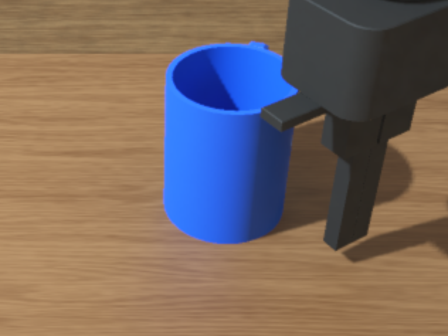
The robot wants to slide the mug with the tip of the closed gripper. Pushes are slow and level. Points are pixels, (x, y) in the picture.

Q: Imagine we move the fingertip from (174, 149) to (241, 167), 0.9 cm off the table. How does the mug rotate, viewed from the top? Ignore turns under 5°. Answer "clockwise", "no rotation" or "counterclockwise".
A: clockwise
